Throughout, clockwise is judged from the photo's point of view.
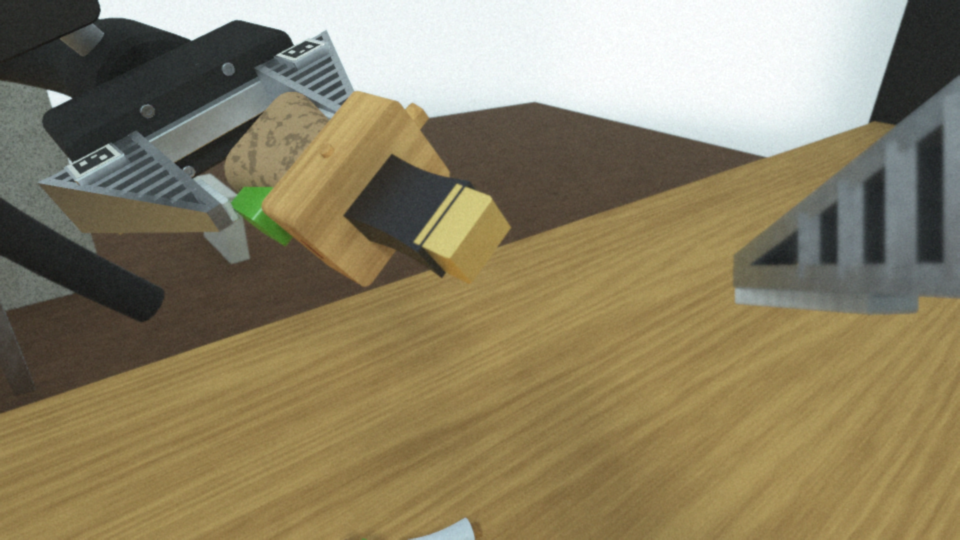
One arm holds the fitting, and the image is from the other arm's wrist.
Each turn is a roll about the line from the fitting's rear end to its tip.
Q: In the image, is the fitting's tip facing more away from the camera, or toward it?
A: Toward
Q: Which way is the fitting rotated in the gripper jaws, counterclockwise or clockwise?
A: Counterclockwise
